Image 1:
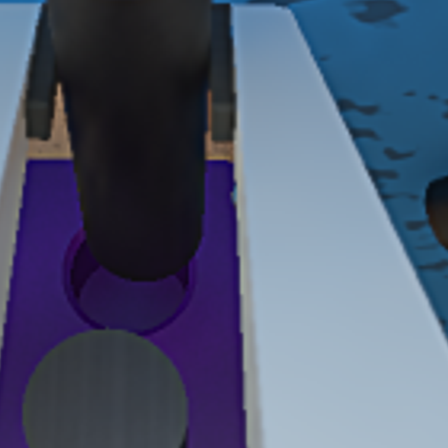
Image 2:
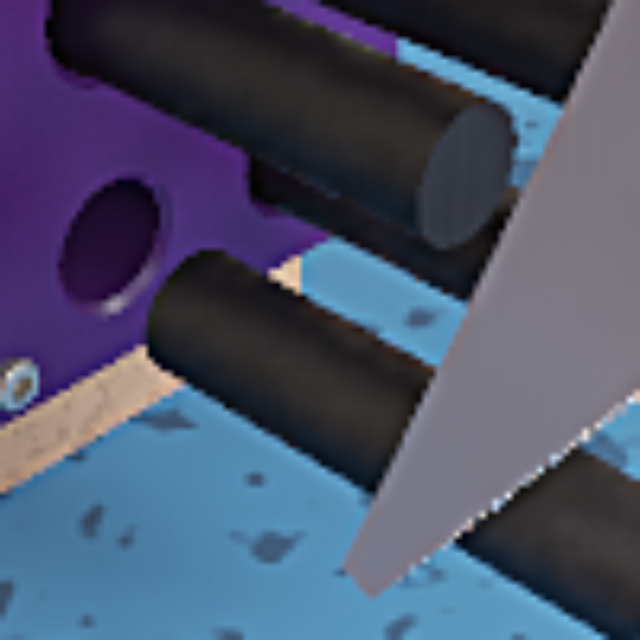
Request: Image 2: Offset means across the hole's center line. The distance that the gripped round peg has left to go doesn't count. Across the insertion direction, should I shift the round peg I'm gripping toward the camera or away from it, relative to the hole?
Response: I should shift it away from the camera.

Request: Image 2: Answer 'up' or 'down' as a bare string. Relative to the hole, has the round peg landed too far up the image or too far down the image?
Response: down

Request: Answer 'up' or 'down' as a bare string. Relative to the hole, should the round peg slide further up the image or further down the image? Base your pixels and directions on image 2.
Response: up

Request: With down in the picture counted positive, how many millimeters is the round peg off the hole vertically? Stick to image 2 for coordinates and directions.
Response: 2.2 mm
